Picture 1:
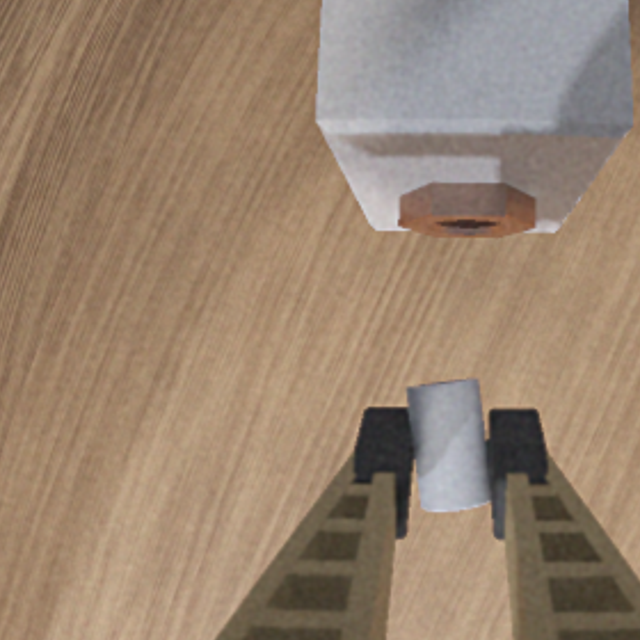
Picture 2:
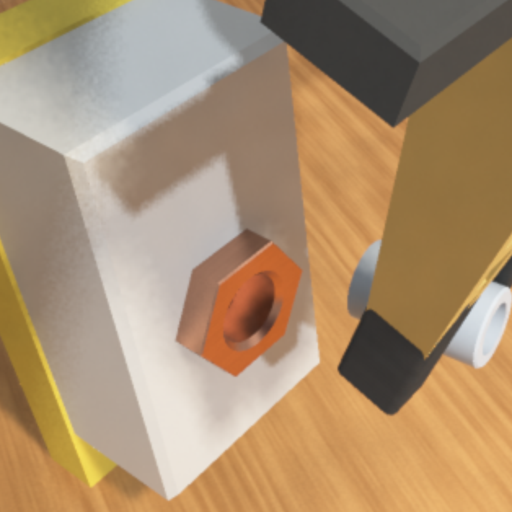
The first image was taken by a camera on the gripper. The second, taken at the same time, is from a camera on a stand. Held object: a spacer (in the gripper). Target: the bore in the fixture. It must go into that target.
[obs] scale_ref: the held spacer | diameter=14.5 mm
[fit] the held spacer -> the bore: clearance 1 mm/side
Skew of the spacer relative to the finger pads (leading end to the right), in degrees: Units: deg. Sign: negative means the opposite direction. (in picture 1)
-7
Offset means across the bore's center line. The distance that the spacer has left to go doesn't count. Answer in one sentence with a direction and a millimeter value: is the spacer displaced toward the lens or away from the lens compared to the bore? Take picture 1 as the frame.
It is displaced 33.1 mm toward the lens.
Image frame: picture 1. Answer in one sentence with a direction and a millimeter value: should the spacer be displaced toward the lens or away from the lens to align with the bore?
It should be displaced 33.1 mm away from the lens.
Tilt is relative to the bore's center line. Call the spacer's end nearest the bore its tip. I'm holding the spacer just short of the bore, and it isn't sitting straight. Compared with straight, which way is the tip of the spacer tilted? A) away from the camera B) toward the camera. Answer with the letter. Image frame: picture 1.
B
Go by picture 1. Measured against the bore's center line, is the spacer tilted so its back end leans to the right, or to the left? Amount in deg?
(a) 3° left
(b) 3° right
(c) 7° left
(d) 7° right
d
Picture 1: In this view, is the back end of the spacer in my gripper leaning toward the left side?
No
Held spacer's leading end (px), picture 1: [442, 382]
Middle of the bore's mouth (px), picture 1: [467, 227]
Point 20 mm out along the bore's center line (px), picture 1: [466, 310]
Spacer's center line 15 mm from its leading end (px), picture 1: [451, 458]
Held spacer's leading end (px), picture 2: [368, 278]
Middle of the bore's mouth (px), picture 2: [254, 311]
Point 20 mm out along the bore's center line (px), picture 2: [324, 349]
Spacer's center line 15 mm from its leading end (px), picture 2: [445, 309]
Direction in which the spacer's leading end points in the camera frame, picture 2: [-0.87, -0.34, 0.35]
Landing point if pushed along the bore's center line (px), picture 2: [215, 203]
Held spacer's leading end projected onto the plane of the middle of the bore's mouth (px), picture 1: [443, 196]
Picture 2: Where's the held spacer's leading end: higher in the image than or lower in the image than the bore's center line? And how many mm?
15.8 mm higher
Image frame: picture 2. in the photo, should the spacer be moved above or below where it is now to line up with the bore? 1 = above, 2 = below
2
